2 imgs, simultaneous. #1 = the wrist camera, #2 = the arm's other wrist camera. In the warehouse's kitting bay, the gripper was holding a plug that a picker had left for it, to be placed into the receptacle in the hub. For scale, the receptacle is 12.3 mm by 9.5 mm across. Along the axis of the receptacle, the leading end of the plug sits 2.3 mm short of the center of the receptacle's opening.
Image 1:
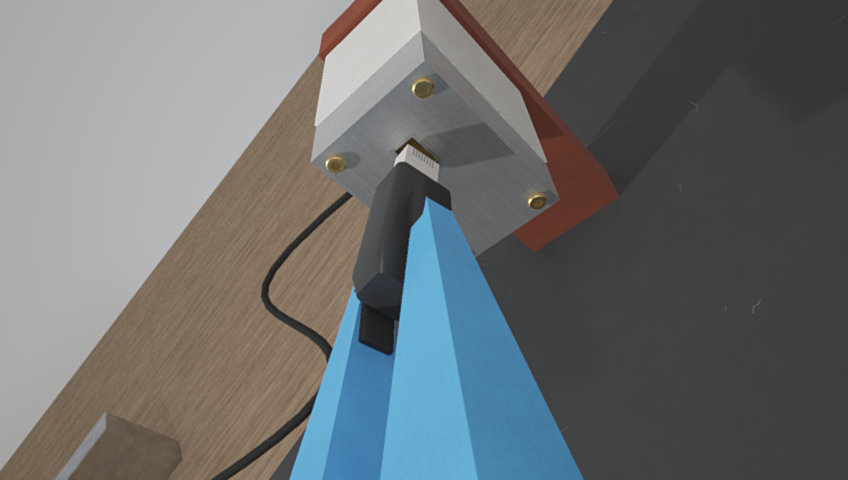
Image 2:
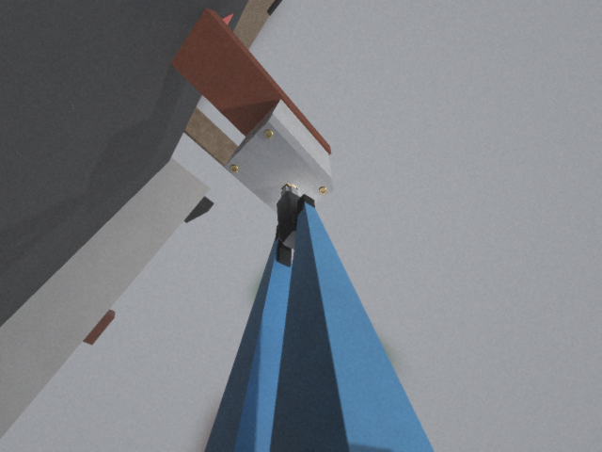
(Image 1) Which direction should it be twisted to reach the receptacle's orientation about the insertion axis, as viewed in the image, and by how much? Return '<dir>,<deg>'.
clockwise,12.0
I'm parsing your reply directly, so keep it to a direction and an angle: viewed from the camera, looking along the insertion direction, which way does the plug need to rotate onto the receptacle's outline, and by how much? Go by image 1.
clockwise 12.0°
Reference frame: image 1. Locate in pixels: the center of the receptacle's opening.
(417, 156)
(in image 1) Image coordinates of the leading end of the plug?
(417, 161)
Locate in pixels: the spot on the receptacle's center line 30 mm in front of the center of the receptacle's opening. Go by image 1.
(422, 218)
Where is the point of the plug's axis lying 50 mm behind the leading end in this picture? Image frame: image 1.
(395, 276)
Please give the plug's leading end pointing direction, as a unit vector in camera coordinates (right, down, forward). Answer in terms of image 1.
[0.10, -0.65, 0.75]
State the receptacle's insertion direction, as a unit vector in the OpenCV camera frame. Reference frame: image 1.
[-0.06, -0.65, 0.76]
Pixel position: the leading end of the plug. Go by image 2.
(289, 192)
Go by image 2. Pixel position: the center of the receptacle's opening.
(290, 191)
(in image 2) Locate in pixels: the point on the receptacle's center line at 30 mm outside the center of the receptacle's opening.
(286, 213)
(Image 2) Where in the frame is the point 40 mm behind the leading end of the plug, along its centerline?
(294, 223)
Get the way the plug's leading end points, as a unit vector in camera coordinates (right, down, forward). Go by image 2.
[-0.13, -0.58, 0.81]
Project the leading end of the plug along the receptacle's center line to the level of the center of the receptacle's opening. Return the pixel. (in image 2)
(290, 190)
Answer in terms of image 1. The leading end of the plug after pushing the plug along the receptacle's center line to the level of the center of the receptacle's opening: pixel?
(417, 157)
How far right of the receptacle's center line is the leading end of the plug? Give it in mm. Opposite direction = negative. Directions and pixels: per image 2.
0
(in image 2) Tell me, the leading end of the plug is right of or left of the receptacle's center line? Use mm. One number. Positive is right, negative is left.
0
